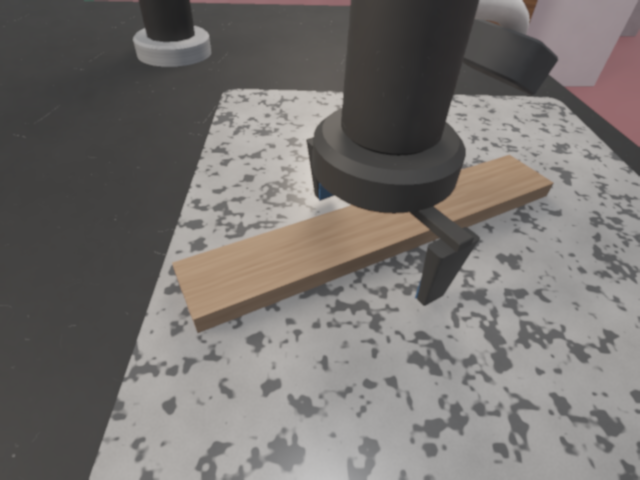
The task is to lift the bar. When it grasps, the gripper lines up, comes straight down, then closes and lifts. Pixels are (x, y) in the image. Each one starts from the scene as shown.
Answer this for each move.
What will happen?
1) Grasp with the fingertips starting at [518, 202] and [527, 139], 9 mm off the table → A finger hits the bar on the way in.
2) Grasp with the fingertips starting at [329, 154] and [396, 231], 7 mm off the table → A finger hits the bar on the way in.
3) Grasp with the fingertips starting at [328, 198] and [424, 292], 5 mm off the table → It's held firmly, and lifts cleanly.
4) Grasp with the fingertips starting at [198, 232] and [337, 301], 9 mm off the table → It swings in the fingers, since they grip too far from its center of mass.
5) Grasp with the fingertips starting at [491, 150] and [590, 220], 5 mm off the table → It's held firmly, and lifts cleanly.
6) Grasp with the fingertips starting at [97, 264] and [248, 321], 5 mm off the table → It slips out as the fingers close.
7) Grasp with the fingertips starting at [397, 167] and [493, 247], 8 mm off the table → It's held firmly, and lifts cleanly.
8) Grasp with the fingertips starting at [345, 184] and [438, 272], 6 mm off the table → It's held firmly, and lifts cleanly.
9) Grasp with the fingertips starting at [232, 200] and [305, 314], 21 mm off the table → The fingers miss it, and close on air.
